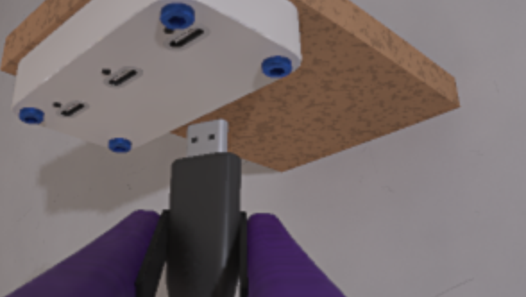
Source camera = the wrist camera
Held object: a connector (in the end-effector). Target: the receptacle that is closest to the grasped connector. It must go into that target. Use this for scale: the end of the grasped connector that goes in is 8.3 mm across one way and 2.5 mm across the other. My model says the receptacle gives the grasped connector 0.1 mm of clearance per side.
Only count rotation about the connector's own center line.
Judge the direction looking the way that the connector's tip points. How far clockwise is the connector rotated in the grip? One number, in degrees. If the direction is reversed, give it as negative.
-29
